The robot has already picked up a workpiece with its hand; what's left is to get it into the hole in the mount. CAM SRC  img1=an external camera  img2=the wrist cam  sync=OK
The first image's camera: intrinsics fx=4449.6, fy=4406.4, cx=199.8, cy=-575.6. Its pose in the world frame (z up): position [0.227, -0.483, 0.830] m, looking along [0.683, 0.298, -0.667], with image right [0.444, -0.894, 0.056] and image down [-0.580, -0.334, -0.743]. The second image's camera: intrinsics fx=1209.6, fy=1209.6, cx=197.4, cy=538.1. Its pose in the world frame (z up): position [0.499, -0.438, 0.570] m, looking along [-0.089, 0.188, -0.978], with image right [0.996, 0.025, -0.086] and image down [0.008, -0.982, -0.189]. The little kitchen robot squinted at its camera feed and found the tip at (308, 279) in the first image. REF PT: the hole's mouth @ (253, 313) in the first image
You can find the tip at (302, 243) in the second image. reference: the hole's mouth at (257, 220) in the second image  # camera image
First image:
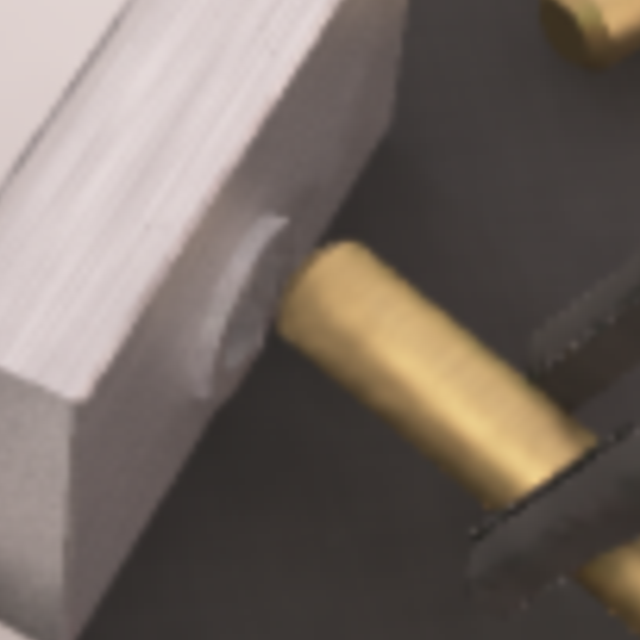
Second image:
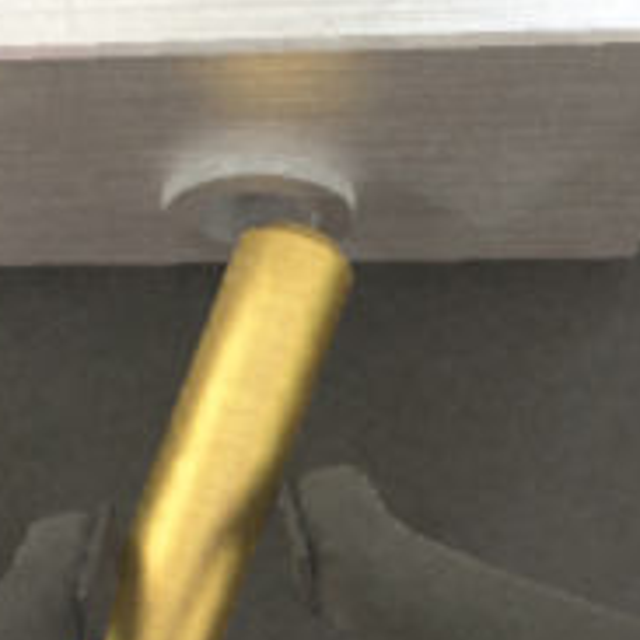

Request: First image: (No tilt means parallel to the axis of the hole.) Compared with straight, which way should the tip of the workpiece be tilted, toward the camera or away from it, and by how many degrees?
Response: Toward the camera, 11°

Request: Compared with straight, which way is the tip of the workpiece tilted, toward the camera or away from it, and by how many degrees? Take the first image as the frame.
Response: Away from the camera, 11°

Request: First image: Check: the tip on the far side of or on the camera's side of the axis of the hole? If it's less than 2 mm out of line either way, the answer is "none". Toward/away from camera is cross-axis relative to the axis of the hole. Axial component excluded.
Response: none

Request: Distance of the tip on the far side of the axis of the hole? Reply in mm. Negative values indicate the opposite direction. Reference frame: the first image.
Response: 0.5

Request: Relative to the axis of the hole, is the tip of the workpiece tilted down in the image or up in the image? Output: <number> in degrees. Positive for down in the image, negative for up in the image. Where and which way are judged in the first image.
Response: -15
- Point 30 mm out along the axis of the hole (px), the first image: (514, 426)
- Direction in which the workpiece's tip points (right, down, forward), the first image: [-0.71, -0.50, 0.50]
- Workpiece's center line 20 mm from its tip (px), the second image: (237, 418)
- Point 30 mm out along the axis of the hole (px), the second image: (253, 492)
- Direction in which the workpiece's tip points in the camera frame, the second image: [0.34, -0.93, 0.15]
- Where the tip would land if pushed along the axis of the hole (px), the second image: (302, 207)
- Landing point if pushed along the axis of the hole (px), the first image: (274, 264)

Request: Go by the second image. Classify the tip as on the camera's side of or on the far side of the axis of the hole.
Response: Camera's side

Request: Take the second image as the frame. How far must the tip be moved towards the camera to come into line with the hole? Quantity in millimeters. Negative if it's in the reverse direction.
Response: -2.9

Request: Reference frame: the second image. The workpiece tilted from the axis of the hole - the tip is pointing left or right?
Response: Right

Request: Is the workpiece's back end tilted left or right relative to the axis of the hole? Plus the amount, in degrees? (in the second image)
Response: Left, 19°
